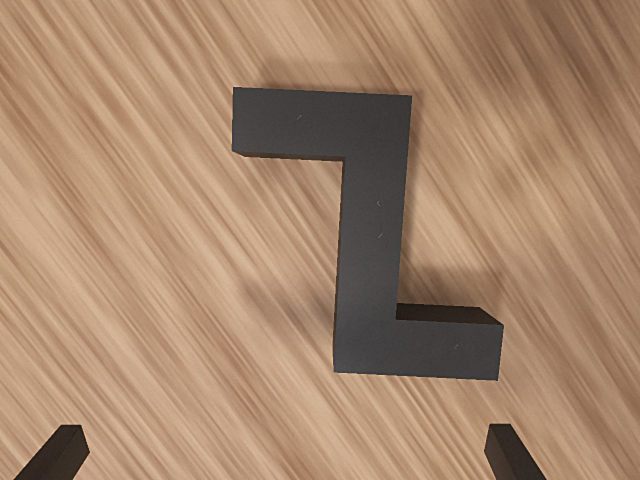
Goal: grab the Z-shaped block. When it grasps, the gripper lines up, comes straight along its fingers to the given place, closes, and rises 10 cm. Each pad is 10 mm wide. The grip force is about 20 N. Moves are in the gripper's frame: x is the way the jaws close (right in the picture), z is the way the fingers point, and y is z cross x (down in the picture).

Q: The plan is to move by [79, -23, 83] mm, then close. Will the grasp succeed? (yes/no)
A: no

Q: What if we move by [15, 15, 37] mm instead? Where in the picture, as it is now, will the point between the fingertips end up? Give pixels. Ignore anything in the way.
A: [338, 380]

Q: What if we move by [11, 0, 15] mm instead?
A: [327, 394]

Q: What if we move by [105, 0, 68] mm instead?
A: [556, 296]

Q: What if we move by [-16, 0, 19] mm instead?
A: [235, 384]
